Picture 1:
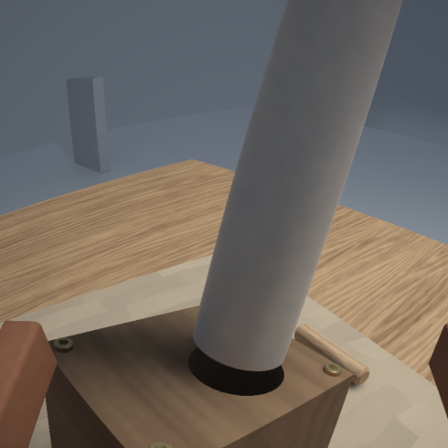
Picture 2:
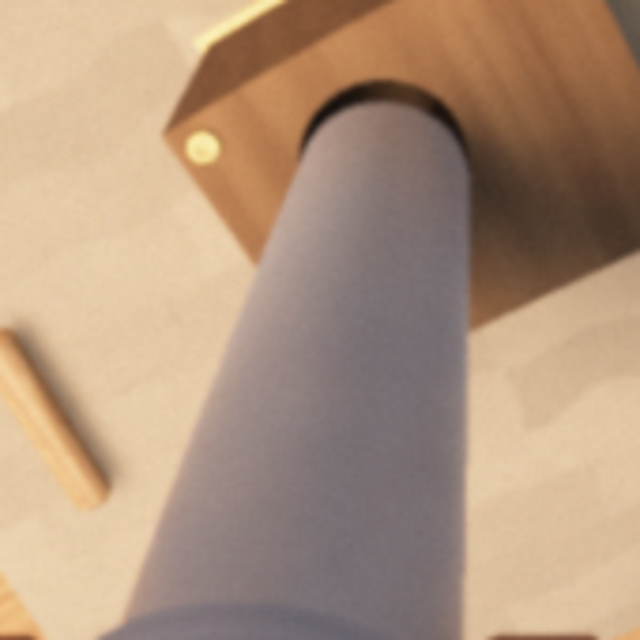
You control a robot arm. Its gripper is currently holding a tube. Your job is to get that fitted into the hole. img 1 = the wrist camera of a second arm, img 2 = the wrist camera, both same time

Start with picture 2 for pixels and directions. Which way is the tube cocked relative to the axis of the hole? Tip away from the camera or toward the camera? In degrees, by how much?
Away, 1 degree
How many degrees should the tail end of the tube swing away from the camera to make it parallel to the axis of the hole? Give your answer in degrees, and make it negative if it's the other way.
1
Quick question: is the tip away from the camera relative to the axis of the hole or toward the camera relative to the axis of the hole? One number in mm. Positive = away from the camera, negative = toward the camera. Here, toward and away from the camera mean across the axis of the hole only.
1.7
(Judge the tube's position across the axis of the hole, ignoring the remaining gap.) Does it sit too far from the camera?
Yes.
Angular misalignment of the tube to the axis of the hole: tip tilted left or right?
Right
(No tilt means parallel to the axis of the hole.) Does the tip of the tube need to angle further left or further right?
Further left
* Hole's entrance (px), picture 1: (236, 366)
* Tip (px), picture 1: (238, 346)
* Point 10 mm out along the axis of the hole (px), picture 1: (241, 338)
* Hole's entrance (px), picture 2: (383, 159)
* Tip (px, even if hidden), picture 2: (384, 180)
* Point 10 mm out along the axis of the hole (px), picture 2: (385, 178)
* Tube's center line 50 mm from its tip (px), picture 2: (359, 306)
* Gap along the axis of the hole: 6.1 mm
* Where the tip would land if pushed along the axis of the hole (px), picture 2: (383, 168)
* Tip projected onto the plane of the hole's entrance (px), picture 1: (235, 363)
